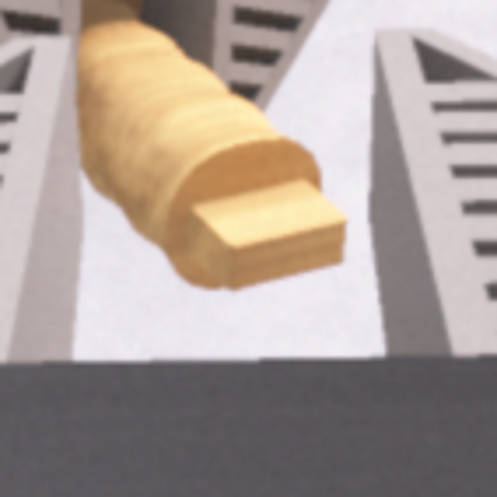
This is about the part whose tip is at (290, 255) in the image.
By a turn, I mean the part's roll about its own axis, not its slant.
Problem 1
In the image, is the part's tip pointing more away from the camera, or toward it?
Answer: Toward

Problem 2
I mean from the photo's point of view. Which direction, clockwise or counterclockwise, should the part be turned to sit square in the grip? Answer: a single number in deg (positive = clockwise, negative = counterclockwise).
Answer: 17

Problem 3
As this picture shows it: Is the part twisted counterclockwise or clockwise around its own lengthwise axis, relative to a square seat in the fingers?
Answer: Counterclockwise

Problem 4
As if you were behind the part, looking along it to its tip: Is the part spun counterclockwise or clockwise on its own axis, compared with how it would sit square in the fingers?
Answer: Clockwise

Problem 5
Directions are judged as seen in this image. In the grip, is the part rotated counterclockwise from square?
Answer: Yes
